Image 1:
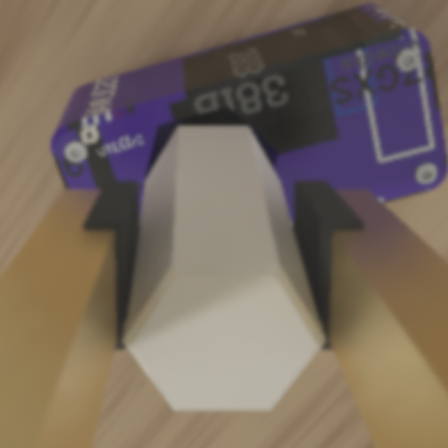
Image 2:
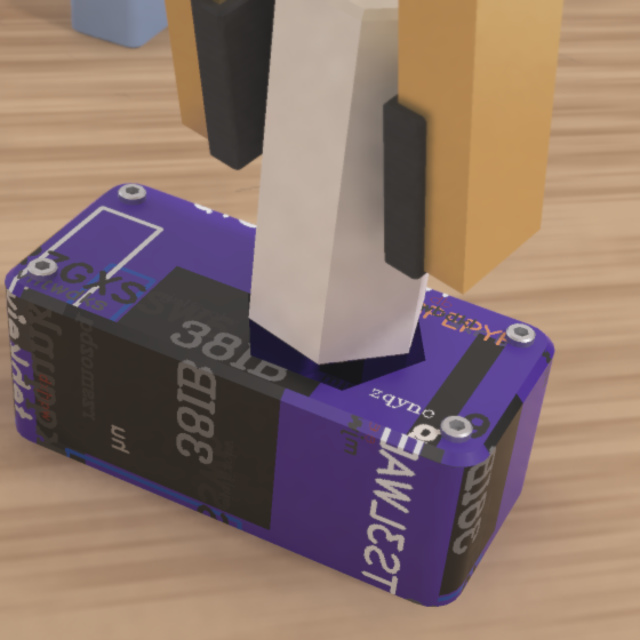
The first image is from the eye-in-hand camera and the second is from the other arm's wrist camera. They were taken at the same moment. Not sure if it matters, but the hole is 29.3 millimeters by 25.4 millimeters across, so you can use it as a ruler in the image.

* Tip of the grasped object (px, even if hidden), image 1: (212, 179)
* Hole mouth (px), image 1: (209, 172)
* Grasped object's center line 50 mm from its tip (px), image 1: (223, 328)
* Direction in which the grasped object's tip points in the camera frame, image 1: [0.00, -0.39, 0.92]
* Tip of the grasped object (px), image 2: (337, 313)
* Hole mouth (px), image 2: (335, 326)
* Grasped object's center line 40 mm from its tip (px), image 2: (370, 68)
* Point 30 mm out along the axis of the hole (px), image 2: (354, 149)
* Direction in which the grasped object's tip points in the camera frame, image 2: [-0.13, 0.73, 0.67]
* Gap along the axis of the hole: 1.8 mm
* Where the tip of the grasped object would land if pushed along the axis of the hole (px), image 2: (336, 323)
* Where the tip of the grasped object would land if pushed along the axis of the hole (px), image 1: (211, 175)
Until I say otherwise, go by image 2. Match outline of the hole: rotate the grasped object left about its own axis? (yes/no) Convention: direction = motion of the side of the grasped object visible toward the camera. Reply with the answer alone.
No
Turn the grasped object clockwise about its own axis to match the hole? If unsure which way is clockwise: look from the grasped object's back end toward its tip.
No
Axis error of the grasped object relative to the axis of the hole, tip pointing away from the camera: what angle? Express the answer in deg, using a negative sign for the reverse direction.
0
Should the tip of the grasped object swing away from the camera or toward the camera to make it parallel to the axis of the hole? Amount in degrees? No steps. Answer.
0°
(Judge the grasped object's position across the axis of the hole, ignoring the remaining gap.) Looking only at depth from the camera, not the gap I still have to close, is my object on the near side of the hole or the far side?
It's on the far side.
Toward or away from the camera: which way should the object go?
Toward the camera
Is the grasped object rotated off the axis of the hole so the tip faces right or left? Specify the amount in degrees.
Left, 1°
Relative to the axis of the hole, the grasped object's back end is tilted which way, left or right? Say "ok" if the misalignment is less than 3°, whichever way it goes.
ok
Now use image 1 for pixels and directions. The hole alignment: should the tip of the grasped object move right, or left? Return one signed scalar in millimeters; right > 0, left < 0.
-0.4
